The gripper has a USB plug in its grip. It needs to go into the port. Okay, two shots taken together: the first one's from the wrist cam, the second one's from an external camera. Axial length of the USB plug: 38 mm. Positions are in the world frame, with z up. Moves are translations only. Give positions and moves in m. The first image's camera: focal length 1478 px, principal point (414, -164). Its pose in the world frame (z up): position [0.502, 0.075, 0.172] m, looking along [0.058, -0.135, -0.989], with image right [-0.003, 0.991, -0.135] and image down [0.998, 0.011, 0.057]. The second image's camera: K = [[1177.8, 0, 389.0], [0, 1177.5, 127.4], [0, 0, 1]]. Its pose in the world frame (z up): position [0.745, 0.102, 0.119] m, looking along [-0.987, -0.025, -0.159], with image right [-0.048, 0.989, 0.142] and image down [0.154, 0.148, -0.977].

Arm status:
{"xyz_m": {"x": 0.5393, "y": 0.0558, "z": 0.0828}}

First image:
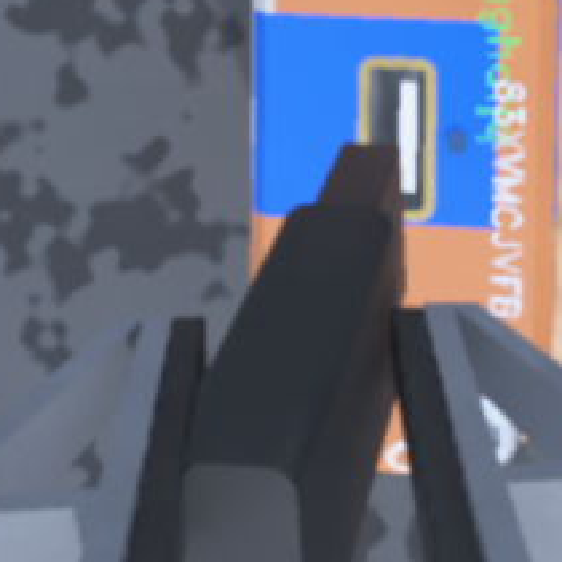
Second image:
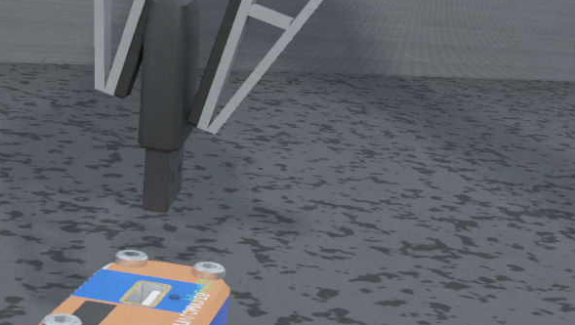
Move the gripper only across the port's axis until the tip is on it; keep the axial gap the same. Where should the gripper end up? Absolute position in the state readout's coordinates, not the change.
{"x": 0.5383, "y": 0.0547, "z": 0.0828}

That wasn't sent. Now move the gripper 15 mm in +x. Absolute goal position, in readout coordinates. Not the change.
{"x": 0.5543, "y": 0.0558, "z": 0.0828}
